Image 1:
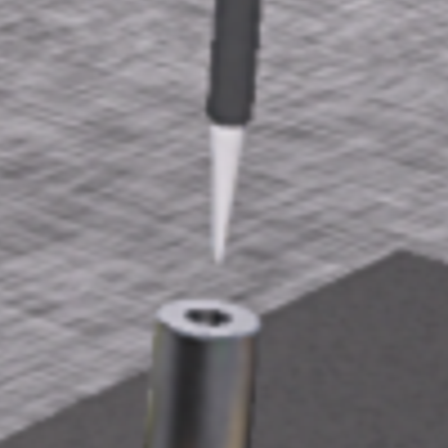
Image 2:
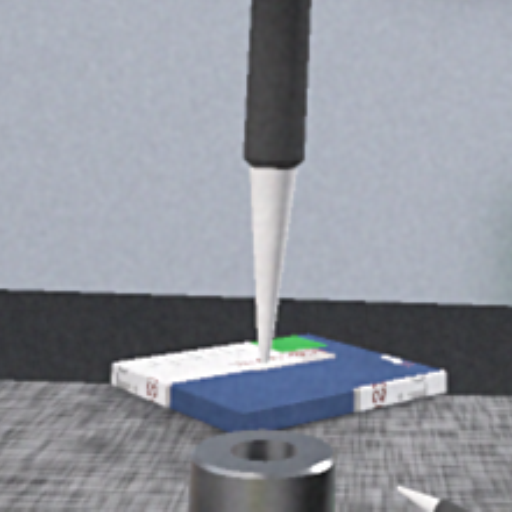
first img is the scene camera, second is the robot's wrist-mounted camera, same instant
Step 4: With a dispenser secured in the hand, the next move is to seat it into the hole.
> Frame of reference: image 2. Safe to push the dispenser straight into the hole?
Yes. It's lined up and straight, so slide it straight in.
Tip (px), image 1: (217, 260)
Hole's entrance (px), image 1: (208, 317)
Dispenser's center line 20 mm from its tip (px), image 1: (228, 128)
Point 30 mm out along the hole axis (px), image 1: (225, 120)
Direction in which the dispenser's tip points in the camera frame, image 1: [-0.07, 0.98, 0.18]
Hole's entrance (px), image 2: (264, 450)
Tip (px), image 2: (264, 363)
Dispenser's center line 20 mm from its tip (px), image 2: (273, 175)
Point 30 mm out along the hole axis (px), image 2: (277, 164)
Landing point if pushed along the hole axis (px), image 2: (260, 448)
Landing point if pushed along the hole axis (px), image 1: (212, 317)

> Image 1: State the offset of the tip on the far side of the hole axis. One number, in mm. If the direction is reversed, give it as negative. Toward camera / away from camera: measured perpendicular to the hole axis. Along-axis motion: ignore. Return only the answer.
0.1
